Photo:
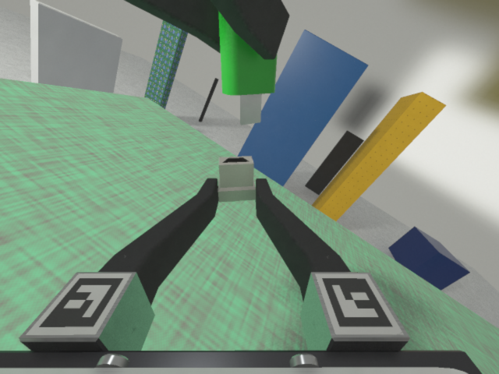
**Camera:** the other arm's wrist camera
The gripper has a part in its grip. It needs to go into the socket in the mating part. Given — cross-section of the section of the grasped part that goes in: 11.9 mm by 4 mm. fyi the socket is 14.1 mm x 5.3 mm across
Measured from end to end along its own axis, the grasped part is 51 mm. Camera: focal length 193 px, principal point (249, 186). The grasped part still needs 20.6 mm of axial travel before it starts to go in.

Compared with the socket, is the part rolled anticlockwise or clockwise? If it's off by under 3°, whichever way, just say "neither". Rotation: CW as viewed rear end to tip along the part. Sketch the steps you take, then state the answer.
Across its tip, its midline runs from (239, 124) to (257, 121)
Matched to the socket, that would run from (238, 123) to (259, 122)
So it's rolled about 23° anticlockwise
Final answer: anticlockwise

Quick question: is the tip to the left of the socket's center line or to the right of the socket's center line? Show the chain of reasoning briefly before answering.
Tip at (248, 122), socket at (235, 159)
Gap along the axis ≈ 20.6 mm
Pushed straight in, it lands at (248, 159)
Its miss has a component of 12.5 px to the right
Scale that way ≈ 1.75 px/mm
Offset = 12.5 / 1.75 = 7.1 mm
Final answer: right
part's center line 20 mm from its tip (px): (249, 78)
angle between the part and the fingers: 64°
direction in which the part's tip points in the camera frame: [-0.01, 0.84, 0.54]
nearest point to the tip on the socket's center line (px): (234, 123)
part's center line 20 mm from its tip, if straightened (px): (249, 78)
